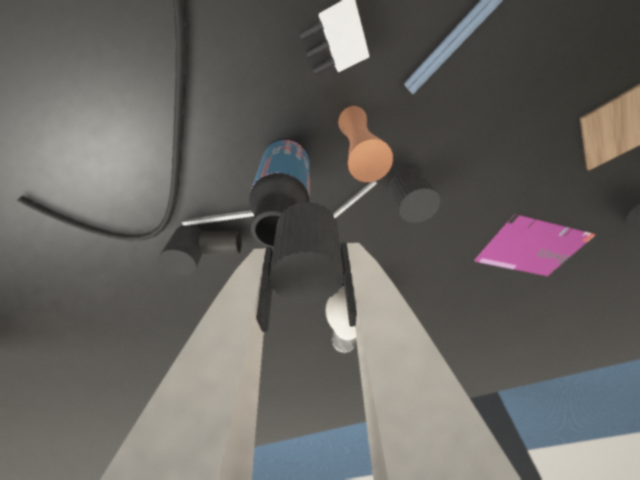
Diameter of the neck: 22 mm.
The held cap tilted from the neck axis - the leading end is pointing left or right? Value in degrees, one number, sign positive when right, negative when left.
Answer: 0.0
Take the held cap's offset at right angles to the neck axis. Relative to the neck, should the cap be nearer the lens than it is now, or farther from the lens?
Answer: Farther
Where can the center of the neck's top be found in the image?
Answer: (274, 231)
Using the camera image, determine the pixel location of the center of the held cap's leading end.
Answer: (307, 227)
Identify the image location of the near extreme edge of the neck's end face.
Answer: (275, 212)
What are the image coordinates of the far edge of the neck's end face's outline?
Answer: (274, 248)
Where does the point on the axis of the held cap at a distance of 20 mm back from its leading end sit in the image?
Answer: (307, 258)
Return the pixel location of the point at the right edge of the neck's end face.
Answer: (297, 233)
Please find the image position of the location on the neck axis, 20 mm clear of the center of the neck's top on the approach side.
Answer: (269, 261)
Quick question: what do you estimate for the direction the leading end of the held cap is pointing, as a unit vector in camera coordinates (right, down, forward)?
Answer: [-0.03, -0.63, 0.78]
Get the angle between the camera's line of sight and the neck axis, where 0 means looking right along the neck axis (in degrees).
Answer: 37.9
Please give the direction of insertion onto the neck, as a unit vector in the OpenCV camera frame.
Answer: [-0.03, -0.63, 0.78]
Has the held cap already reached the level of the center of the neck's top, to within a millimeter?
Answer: no
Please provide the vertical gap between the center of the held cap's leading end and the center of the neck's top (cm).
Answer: 0.32
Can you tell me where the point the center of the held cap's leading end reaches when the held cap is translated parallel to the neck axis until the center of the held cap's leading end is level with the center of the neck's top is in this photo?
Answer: (307, 223)
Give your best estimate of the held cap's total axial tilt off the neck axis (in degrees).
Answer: 0.0
